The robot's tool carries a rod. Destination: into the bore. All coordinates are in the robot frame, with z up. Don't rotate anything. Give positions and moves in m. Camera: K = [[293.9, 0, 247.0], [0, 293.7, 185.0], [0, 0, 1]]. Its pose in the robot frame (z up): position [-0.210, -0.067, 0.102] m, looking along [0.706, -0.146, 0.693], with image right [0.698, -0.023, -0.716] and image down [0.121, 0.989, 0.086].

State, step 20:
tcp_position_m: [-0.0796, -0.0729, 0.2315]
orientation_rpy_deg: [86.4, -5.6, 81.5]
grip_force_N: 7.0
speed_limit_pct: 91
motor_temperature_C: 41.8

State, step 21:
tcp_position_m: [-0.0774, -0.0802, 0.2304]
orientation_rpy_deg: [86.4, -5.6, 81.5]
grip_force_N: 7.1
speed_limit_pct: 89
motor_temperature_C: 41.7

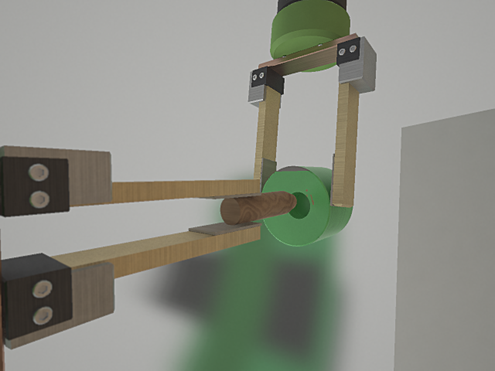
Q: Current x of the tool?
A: -0.0774 m
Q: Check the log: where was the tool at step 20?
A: [-0.0796, -0.0729, 0.2315]
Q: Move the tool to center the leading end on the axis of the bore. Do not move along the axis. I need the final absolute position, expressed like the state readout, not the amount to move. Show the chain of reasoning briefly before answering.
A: Now at [-0.0774, -0.0802, 0.2304]
Move by [0.0004, 0.0045, 0.0051]
x: -0.0774 + 0.0004 = -0.0770
y: -0.0802 + 0.0045 = -0.0757
z: 0.2304 + 0.0051 = 0.2355
Answer: [-0.0770, -0.0757, 0.2355]
